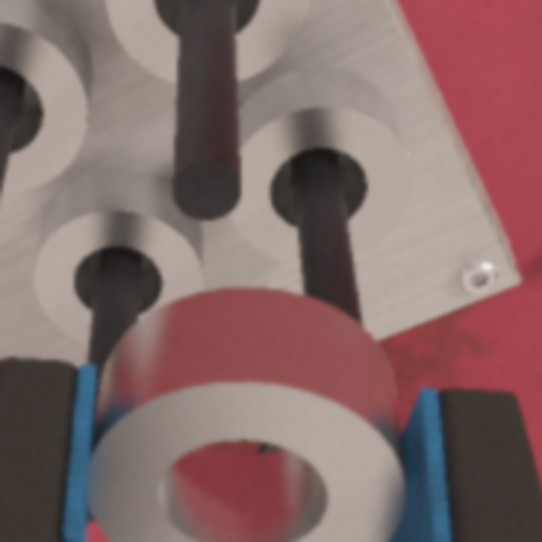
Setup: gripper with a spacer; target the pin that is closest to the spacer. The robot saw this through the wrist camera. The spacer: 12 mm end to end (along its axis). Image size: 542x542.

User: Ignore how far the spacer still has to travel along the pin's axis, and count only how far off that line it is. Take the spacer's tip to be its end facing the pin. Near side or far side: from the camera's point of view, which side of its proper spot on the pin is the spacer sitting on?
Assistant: Far side
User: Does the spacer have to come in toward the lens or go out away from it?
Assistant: in
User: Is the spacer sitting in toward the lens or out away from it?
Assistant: out
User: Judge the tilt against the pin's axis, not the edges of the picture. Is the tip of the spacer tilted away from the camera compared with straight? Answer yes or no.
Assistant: no
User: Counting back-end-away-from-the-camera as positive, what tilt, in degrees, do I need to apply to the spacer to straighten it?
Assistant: -2 degrees
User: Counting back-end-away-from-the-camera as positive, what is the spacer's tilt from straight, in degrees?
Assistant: 2 degrees
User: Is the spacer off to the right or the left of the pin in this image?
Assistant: The right
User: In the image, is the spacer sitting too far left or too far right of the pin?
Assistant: Right
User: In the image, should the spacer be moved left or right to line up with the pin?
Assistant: Left
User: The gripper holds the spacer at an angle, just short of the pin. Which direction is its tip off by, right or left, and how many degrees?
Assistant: Right, 3 degrees
